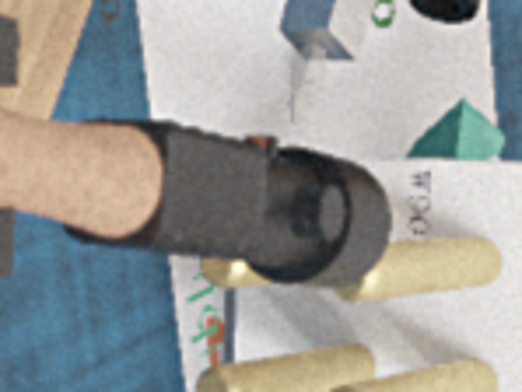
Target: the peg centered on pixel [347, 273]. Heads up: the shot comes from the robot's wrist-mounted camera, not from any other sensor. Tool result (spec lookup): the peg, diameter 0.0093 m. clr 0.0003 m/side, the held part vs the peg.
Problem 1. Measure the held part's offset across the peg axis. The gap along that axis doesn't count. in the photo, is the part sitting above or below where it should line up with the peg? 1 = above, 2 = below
1
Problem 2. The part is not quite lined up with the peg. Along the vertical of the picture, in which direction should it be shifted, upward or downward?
Downward
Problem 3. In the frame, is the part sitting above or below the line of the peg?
Above
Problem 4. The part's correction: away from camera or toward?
Away from the camera.
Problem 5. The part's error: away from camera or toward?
Toward the camera.
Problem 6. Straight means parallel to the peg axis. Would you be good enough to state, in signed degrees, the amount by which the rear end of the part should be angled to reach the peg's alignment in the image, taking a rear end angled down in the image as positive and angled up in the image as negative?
+5°
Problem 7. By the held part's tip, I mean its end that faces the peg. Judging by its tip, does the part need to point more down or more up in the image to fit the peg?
up
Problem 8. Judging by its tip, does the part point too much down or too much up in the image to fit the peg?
down
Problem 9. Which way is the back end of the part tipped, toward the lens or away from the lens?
Toward the lens
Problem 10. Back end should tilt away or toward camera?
away
